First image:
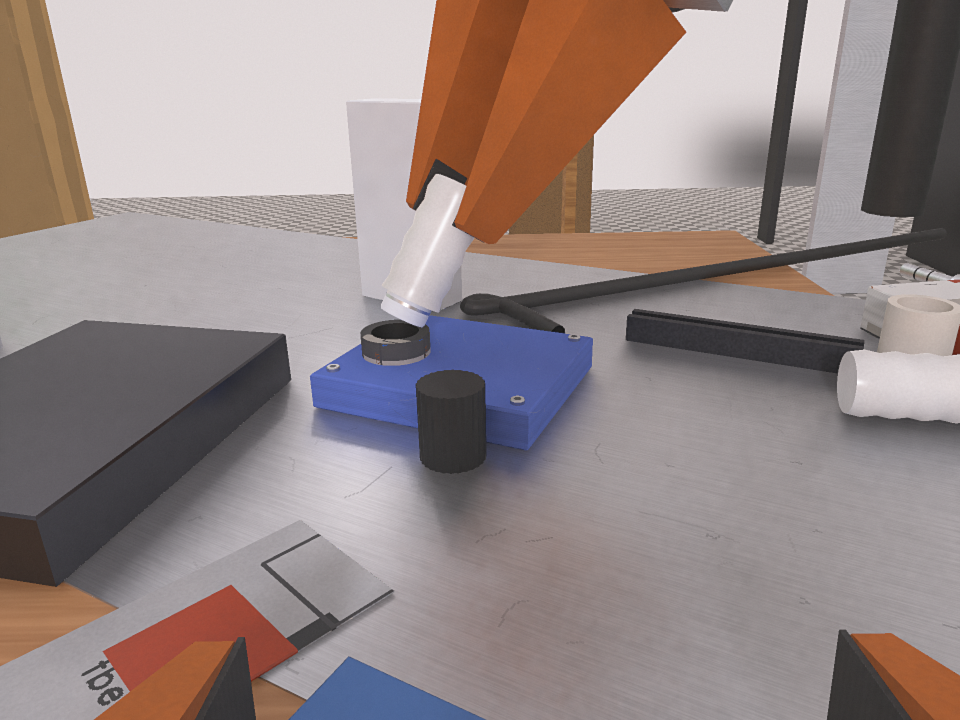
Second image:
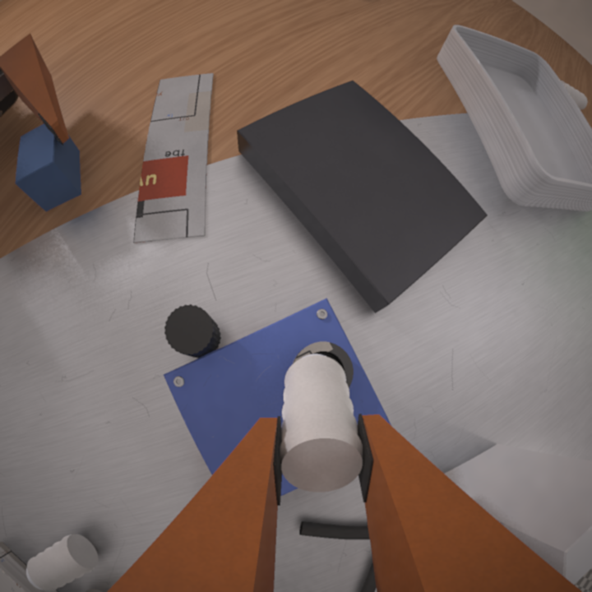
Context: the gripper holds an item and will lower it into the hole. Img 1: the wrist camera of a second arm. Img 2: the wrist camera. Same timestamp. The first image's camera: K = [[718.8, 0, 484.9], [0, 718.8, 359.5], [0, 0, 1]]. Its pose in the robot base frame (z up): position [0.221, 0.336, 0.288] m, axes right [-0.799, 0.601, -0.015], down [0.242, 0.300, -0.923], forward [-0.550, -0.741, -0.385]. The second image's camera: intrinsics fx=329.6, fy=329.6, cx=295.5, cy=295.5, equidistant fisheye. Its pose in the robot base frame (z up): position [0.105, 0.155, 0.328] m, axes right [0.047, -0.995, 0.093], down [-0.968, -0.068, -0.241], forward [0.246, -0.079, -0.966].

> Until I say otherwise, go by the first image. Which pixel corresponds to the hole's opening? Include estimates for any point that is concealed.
[395, 331]

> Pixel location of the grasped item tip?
[401, 317]

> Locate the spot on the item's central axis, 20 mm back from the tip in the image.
[427, 263]

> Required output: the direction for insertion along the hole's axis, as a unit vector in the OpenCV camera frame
[0.01, 0.92, 0.39]

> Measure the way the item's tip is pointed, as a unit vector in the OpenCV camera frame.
[-0.43, 0.90, 0.10]

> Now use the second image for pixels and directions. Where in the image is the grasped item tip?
[314, 372]

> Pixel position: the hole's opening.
[323, 372]

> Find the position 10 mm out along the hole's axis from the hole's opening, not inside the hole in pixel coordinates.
[328, 371]

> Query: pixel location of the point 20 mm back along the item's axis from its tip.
[317, 404]

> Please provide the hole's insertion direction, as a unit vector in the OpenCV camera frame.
[-0.09, 0.24, 0.97]

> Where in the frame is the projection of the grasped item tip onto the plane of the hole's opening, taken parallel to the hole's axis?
[312, 372]

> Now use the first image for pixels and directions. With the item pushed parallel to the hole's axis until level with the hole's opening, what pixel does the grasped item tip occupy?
[402, 334]

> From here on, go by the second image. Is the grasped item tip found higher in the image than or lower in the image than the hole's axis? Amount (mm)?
0.3 mm lower

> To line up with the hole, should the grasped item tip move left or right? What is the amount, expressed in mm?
4.4 mm right

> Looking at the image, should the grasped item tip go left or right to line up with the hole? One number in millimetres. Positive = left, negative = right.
-4.4

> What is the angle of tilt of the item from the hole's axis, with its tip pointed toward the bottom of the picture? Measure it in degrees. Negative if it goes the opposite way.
-30

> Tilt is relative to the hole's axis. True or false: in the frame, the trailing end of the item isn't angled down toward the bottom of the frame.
False

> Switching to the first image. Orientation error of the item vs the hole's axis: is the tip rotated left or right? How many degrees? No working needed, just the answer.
28 deg left

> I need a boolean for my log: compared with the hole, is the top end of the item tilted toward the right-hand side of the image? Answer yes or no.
yes

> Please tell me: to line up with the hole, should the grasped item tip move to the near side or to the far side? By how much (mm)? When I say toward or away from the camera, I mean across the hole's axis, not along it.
3.6 mm to the far side

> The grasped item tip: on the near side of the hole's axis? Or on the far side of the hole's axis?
near side
